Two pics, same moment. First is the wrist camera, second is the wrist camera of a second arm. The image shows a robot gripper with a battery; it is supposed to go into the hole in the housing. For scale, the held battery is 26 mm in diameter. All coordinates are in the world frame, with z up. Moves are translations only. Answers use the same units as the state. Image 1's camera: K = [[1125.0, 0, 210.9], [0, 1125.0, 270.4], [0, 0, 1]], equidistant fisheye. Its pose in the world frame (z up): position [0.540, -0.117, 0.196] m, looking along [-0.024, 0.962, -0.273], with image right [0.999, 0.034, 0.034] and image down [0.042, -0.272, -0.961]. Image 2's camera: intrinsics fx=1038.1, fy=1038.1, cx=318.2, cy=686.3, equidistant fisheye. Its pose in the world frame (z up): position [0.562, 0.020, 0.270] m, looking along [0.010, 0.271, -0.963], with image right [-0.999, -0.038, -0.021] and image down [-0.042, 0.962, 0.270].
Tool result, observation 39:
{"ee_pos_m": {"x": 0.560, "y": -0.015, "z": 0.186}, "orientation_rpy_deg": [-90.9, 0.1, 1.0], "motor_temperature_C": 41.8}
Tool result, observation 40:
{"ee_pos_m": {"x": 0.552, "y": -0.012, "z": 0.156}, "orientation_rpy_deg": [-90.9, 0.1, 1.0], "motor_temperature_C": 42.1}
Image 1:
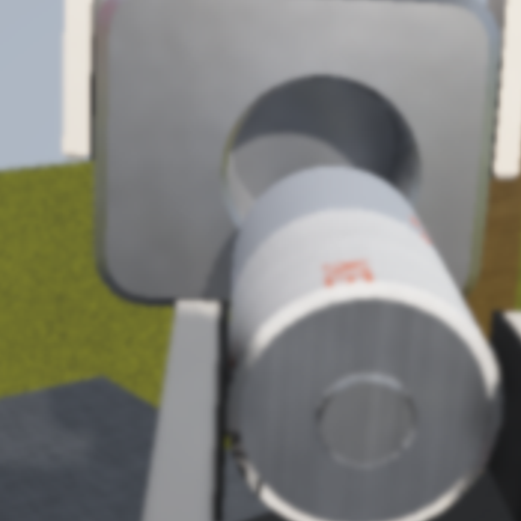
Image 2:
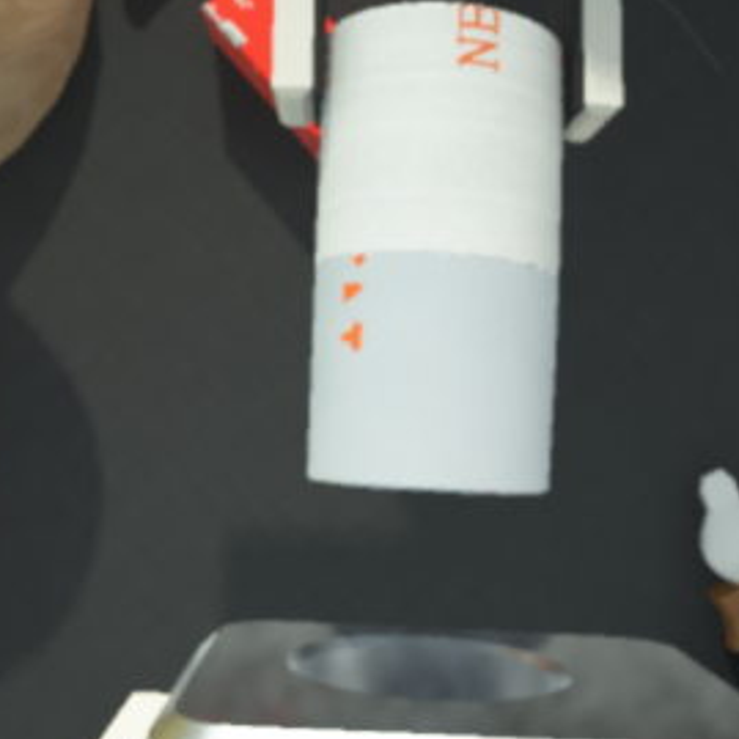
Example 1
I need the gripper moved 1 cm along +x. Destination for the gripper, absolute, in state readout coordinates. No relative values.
{"x": 0.562, "y": -0.012, "z": 0.156}
